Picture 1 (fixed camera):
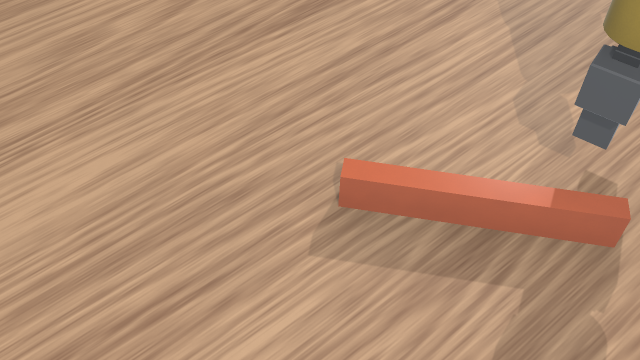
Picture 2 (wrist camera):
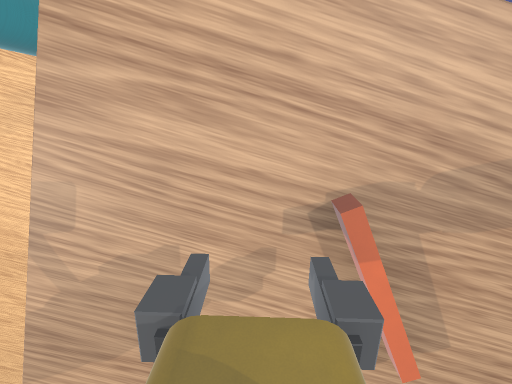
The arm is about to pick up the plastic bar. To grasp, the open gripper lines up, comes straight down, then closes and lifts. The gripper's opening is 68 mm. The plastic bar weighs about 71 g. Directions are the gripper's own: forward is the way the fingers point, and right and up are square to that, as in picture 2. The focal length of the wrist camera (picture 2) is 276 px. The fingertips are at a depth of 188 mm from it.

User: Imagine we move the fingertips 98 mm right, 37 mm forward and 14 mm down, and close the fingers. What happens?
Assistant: It's held firmly, and lifts cleanly.

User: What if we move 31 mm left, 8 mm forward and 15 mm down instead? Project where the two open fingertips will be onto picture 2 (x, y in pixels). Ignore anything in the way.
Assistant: (170, 278) and (263, 280)

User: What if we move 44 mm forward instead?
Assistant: (219, 237) and (300, 240)

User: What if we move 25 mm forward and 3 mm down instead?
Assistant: (215, 252) and (303, 255)

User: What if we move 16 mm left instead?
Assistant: (186, 267) and (285, 270)

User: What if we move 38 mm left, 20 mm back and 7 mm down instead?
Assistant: (143, 293) and (252, 296)

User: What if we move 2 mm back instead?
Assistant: (208, 269) and (309, 272)

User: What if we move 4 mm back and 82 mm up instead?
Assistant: (203, 149) and (321, 151)

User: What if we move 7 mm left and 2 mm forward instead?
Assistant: (200, 266) and (298, 269)
